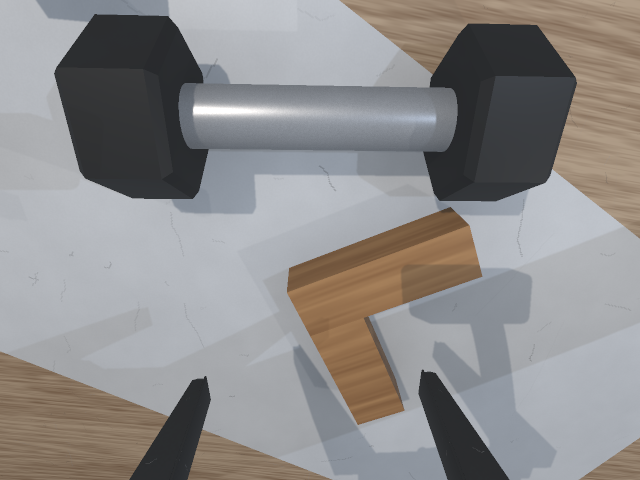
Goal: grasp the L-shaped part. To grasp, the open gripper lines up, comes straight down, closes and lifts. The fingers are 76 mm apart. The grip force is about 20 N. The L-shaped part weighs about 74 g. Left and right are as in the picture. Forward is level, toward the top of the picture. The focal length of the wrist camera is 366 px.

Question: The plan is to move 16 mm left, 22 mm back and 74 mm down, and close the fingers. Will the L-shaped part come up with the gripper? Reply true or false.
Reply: false

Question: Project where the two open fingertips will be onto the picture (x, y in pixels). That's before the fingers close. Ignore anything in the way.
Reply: [217, 314] and [351, 310]

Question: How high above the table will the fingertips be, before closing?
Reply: 7 mm

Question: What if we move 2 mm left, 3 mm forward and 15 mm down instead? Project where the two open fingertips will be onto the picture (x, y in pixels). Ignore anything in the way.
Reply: [211, 350] and [404, 345]

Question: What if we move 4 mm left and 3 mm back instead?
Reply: [198, 393] and [407, 387]

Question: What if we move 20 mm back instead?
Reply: [215, 426] and [413, 420]

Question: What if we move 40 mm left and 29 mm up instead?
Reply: [41, 473] and [309, 463]
